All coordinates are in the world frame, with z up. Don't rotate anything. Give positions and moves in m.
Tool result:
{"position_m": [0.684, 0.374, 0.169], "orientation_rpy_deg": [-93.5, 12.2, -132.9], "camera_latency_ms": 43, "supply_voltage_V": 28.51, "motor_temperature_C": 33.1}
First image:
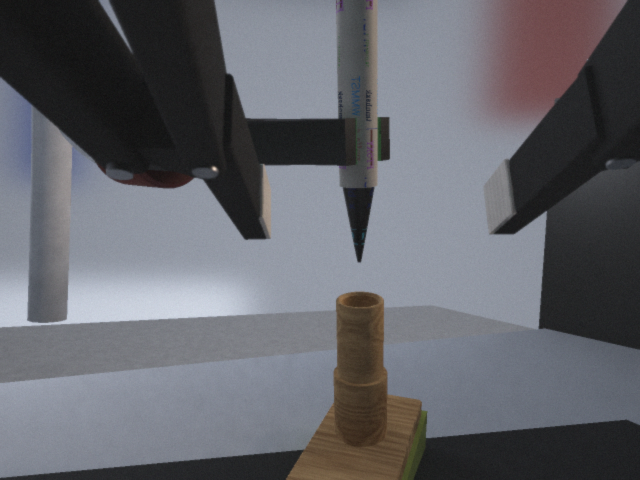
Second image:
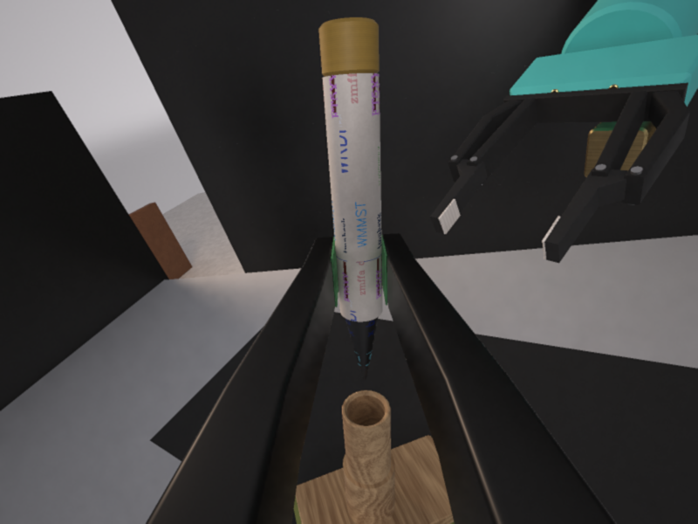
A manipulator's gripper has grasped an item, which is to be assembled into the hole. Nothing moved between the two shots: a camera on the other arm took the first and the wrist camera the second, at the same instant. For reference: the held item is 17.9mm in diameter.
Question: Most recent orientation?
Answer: [-93.5, 12.2, -132.9]
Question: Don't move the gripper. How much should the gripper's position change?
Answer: [0.000, 0.000, 0.000]
